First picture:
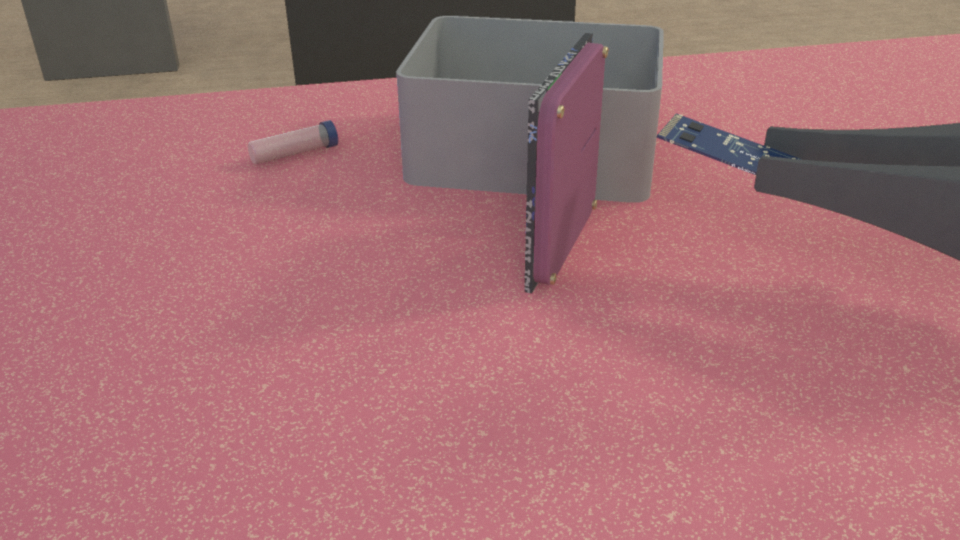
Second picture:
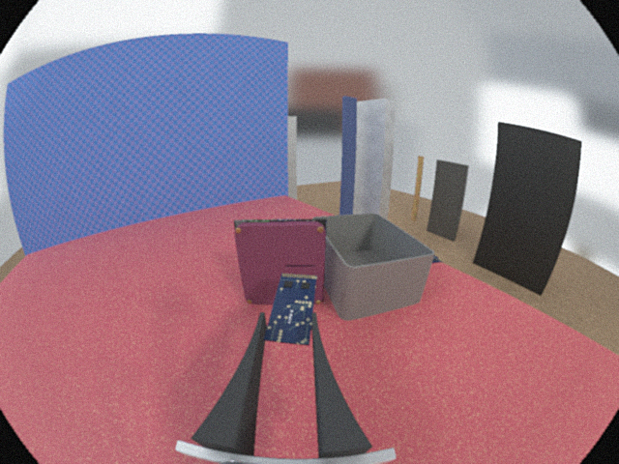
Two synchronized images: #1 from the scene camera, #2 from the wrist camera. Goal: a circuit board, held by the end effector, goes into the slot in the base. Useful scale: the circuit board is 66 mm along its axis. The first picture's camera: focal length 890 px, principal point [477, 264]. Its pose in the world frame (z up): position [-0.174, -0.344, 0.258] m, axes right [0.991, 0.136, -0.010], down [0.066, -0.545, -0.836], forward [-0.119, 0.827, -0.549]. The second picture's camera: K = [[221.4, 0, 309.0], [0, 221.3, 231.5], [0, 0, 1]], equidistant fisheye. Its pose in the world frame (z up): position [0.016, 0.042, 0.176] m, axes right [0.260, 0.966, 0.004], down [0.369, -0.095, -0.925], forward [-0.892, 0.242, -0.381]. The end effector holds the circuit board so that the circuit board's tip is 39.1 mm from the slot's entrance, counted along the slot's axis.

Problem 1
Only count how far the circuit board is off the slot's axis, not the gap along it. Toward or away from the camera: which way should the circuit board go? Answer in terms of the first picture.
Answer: Away from the camera
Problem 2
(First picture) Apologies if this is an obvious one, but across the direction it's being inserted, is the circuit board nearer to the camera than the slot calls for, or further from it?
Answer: nearer
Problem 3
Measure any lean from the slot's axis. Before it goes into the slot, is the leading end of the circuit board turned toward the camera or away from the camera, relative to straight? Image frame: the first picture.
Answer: away
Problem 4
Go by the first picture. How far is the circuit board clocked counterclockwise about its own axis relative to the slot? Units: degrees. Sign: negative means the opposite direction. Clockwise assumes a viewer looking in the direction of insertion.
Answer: 0
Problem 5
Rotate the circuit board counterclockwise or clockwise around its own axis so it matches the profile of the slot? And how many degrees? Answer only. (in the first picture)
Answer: 0 deg
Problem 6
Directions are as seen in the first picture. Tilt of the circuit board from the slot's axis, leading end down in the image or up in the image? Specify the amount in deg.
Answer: up, 12 deg
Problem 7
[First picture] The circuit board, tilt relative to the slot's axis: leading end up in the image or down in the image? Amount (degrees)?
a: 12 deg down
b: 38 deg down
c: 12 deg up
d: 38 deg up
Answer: c
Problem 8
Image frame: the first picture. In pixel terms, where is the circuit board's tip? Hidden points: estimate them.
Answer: [666, 125]
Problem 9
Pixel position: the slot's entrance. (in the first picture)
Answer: [588, 139]
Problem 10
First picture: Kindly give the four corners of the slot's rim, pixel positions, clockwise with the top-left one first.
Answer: [596, 126], [596, 129], [580, 153], [581, 150]
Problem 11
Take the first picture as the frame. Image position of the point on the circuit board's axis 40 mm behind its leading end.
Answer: [742, 153]
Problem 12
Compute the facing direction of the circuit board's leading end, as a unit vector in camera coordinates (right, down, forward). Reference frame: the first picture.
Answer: [-0.87, -0.39, 0.30]
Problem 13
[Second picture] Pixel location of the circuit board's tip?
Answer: [299, 275]
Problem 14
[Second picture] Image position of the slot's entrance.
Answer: [300, 265]
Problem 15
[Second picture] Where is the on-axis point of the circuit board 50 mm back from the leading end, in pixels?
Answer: [289, 323]
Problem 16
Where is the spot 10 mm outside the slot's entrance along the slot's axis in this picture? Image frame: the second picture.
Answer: [300, 271]
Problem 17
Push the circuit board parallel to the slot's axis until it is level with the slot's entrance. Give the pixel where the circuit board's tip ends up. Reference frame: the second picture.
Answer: [299, 253]
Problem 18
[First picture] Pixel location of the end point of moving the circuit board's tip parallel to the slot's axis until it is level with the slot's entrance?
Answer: [590, 114]
